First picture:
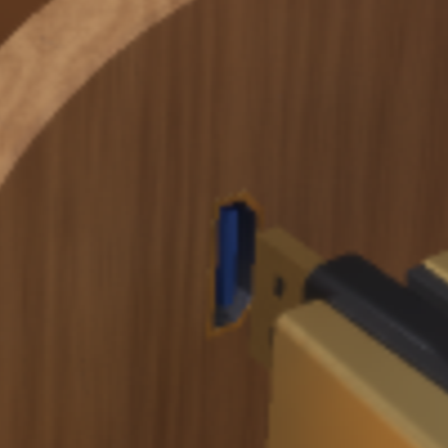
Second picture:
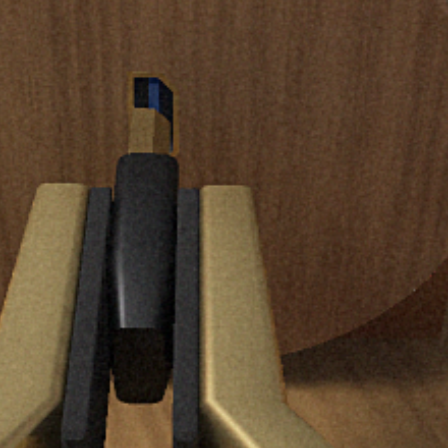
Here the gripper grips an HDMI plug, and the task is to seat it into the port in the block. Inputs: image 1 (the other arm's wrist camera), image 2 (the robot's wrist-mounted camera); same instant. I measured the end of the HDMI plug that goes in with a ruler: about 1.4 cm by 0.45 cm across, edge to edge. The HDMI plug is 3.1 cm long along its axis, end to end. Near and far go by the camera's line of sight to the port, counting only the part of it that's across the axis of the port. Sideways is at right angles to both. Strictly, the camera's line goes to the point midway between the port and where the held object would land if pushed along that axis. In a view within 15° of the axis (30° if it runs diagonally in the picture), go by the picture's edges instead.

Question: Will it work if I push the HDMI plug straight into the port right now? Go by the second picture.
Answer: Yes. It's lined up and straight, so slide it straight in.
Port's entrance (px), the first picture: [235, 262]
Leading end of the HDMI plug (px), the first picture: [268, 287]
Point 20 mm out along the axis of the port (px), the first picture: [361, 356]
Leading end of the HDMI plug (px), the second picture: [151, 150]
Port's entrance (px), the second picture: [153, 121]
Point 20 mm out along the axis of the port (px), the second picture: [145, 238]
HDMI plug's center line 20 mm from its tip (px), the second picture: [144, 278]
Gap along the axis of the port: 5.5 mm
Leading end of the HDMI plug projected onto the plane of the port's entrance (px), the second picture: [153, 121]
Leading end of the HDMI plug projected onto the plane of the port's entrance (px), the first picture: [235, 262]
